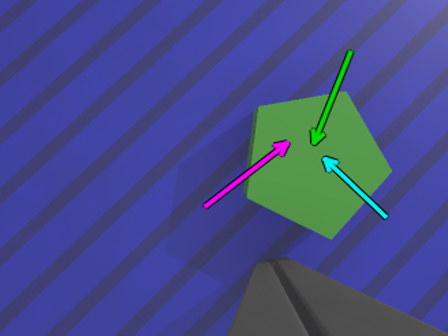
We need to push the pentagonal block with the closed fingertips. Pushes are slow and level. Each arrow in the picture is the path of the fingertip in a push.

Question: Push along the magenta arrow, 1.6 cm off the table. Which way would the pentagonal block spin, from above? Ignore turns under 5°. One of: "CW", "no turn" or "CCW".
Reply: CW

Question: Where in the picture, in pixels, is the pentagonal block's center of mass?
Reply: (309, 159)
